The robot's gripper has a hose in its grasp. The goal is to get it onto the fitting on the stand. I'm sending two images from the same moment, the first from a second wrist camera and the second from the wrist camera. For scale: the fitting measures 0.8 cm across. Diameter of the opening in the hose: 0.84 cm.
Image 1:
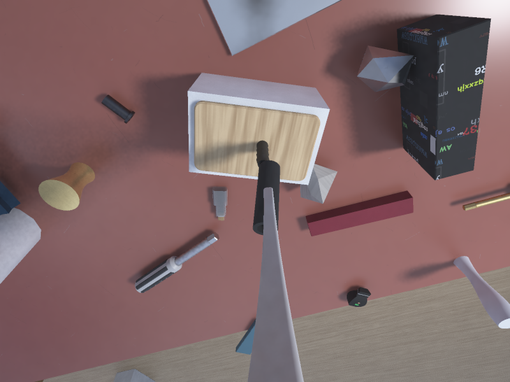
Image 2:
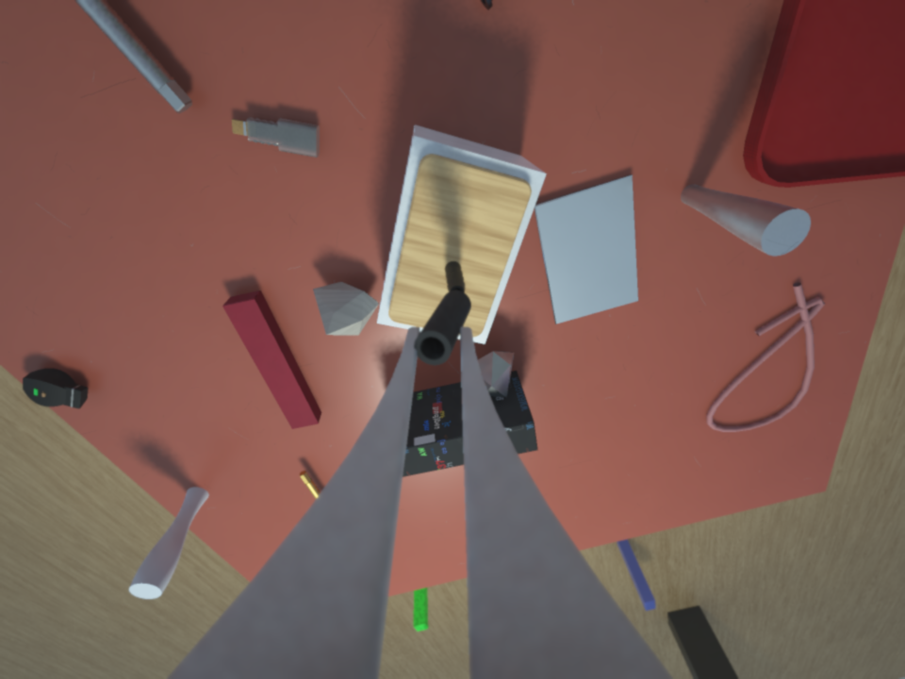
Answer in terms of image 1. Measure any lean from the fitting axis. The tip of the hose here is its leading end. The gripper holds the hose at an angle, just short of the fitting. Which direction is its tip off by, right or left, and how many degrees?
Right, 5 degrees
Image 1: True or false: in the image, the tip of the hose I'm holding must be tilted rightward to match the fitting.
False
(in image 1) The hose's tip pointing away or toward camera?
toward
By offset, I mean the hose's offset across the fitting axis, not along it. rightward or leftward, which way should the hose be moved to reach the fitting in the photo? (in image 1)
leftward
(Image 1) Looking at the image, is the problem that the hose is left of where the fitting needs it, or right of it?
It's right of it.
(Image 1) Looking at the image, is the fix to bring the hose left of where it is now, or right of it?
The fix is to bring it left.
